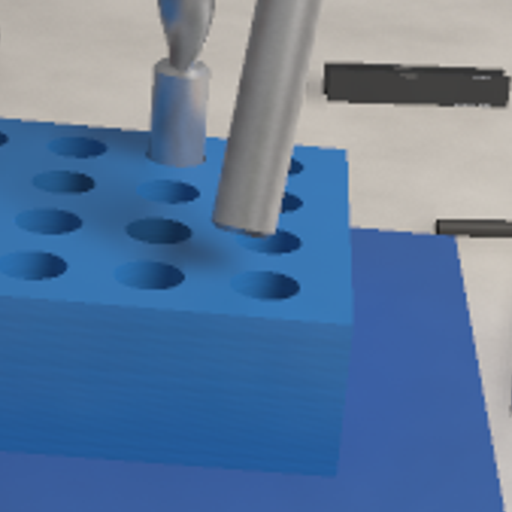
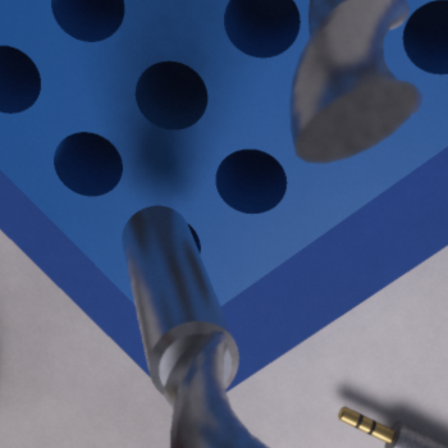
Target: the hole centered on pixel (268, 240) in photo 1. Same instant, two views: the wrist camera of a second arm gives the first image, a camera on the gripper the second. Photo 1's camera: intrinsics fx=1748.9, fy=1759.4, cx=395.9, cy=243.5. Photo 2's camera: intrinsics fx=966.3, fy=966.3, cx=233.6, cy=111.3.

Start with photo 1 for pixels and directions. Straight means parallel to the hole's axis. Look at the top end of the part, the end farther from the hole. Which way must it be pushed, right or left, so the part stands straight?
Left
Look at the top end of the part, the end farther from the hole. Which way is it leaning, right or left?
Right
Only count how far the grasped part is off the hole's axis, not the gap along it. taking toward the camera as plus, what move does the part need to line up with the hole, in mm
-16 mm
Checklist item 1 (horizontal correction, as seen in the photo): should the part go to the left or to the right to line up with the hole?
Right
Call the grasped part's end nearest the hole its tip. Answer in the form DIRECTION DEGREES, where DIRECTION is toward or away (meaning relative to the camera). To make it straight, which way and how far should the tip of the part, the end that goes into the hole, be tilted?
away 18
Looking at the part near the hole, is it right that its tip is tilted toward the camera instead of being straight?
Yes
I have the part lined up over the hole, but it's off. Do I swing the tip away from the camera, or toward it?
Away from the camera.
